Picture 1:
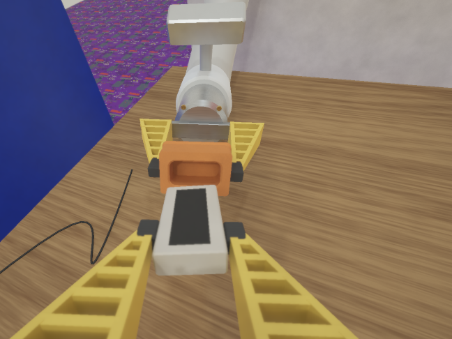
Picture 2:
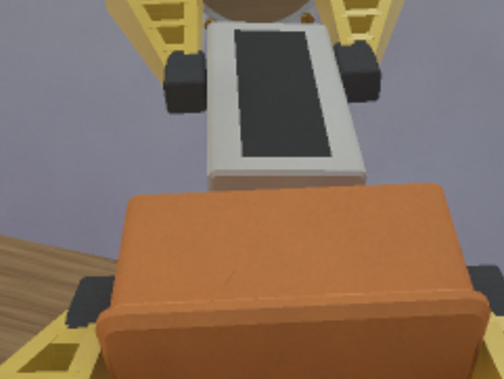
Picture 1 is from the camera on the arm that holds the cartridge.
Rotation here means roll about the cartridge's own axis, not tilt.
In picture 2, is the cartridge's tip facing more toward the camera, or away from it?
toward

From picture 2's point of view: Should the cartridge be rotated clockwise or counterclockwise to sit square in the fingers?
counterclockwise

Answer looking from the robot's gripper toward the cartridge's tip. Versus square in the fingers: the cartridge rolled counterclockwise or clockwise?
counterclockwise

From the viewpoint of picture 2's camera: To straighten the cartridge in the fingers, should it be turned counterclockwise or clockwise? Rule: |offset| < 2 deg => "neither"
counterclockwise
